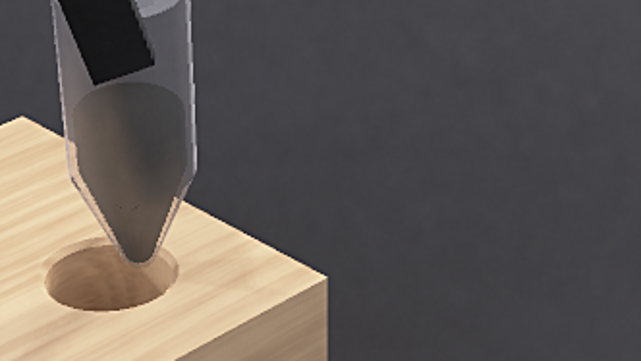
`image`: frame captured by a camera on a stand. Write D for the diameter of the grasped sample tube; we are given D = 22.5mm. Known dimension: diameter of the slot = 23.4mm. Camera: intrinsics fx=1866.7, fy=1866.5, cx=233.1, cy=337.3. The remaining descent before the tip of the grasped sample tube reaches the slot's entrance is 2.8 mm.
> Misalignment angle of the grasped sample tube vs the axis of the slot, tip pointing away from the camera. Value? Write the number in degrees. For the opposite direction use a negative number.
6
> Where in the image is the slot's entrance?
[108, 272]
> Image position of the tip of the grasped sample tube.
[139, 258]
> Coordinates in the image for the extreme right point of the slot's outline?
[172, 268]
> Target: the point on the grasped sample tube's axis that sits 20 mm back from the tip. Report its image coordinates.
[132, 167]
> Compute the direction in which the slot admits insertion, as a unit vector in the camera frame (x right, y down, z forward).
[0.03, 0.83, 0.56]
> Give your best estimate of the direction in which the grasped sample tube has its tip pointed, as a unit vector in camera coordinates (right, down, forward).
[0.03, 0.77, 0.64]
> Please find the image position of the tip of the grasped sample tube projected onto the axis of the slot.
[107, 259]
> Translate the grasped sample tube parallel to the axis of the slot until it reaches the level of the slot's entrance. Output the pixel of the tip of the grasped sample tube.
[140, 271]
